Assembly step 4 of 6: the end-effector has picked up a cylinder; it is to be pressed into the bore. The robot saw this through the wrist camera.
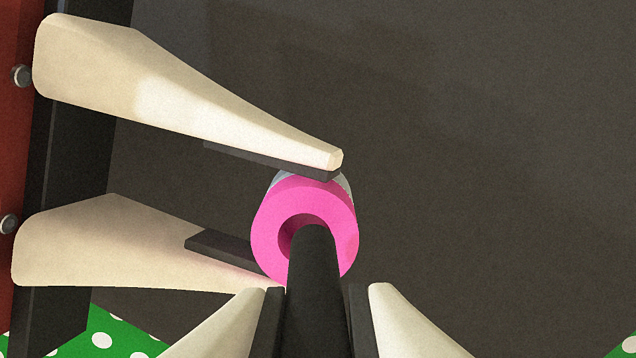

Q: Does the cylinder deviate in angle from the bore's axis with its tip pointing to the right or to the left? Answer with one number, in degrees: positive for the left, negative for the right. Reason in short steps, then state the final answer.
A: Tip at (313, 245)
30 mm back along its center line: (314, 327)
If it were straight, that would be at (306, 327)
The difference has a component of 8.2 px to the right
At about 7.84 px/mm, that's 8.2 / 7.84 = 1.0 mm
Its back end leans asin(1.0 / 30) = 2° that way, so its tip points to the left
So: 2
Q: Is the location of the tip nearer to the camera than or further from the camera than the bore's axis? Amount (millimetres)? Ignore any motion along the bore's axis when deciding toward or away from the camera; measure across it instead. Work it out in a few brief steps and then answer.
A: Tip at (313, 245), bore at (304, 239)
Gap along the axis ≈ 7.8 mm
Pushed straight in, it lands at (314, 231)
Its miss has a component of 8.6 px nearer to the camera
Scale that way ≈ 4.72 px/mm
Offset = 8.6 / 4.72 = 1.8 mm
So: nearer, 1.8 mm
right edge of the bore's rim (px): (332, 242)
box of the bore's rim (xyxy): [277, 213, 332, 264]
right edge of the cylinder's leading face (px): (335, 247)
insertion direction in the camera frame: [0.01, -0.22, 0.98]
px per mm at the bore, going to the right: 5.0
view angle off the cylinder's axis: 20°
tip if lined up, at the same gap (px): (303, 253)
